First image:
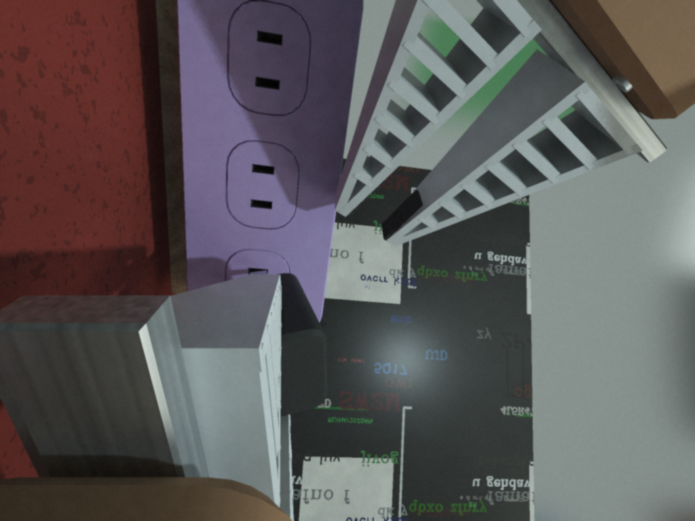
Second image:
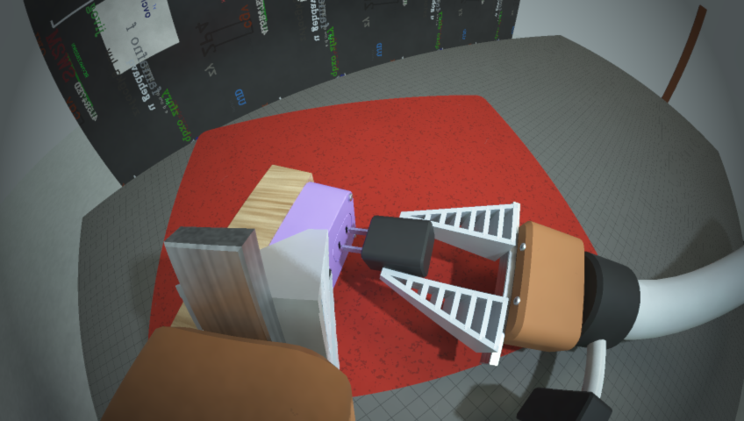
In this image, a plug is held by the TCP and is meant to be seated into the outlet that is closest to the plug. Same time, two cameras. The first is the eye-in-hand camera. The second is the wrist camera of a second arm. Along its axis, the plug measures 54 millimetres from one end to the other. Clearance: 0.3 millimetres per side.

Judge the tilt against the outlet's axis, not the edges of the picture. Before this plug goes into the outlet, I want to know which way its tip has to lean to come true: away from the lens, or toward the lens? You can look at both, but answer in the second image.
Toward the lens

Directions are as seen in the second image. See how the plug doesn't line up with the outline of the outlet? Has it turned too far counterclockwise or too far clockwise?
counterclockwise

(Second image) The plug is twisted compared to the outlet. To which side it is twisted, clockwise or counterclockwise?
Counterclockwise

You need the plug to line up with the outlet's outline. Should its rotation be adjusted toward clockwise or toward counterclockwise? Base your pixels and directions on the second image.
It should be adjusted toward clockwise.

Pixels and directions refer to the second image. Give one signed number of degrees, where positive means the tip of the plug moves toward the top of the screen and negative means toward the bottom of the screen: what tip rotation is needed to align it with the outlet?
7.1

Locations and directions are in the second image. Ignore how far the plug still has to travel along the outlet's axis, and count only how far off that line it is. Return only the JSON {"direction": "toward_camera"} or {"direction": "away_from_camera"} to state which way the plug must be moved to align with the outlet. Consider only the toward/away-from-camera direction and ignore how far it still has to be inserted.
{"direction": "away_from_camera"}

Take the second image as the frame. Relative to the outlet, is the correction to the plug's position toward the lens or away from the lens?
Away from the lens
